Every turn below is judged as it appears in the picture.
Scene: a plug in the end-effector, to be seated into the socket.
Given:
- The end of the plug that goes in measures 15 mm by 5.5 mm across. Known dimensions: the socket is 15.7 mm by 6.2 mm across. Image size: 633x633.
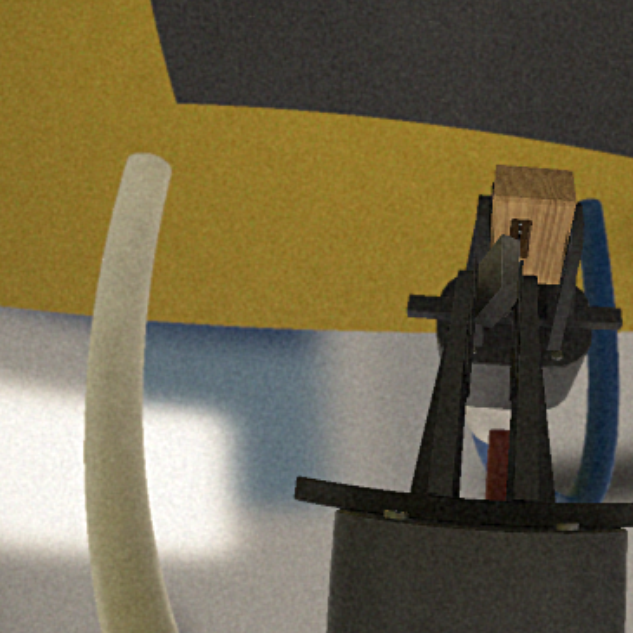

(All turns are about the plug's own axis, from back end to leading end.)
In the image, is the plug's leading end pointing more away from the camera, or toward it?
Away
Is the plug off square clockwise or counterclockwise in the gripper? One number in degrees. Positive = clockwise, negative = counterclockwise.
+25
